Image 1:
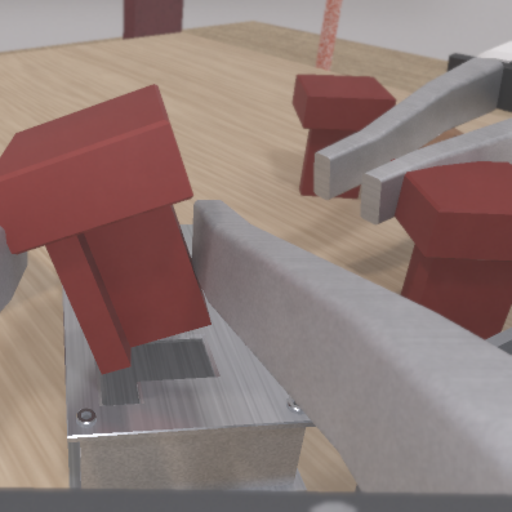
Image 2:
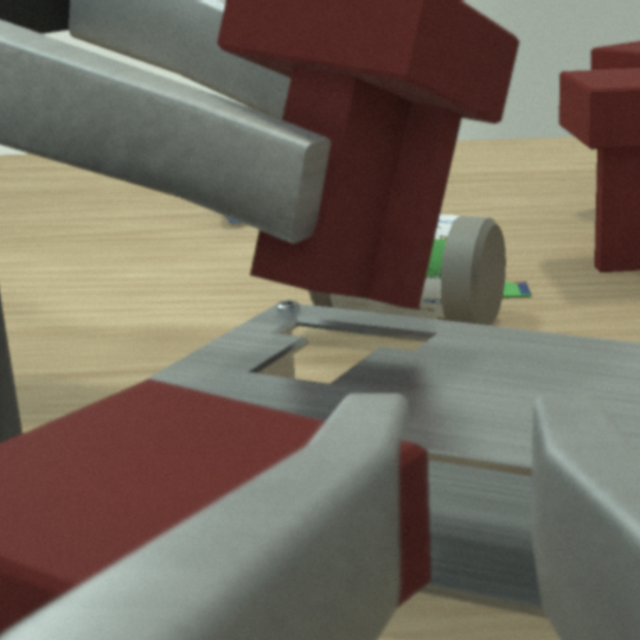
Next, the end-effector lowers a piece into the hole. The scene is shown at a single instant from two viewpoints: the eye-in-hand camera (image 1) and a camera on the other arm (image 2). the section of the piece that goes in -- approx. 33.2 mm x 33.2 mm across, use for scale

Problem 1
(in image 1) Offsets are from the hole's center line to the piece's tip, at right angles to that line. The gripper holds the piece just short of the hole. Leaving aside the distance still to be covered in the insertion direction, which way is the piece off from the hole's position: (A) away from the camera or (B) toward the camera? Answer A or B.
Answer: B
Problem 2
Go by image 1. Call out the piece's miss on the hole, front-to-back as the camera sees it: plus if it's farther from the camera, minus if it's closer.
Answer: -1.5 mm
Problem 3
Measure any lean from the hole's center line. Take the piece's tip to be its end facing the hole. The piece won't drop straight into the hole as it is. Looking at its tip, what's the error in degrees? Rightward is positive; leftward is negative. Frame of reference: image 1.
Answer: +20°
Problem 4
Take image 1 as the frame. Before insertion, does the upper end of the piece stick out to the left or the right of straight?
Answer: left
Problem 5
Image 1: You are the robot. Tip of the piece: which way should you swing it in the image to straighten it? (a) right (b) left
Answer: b
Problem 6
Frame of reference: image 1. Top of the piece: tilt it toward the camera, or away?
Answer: Toward
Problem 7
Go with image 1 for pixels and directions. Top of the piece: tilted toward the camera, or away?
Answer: Away
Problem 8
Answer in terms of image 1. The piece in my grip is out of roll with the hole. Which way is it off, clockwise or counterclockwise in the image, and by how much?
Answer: Clockwise, by 5°.
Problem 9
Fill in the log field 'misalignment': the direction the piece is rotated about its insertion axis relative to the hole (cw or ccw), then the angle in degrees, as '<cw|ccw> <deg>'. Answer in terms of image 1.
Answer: cw 5
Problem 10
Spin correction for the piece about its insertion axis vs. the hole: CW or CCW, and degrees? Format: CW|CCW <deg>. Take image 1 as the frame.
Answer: CCW 5
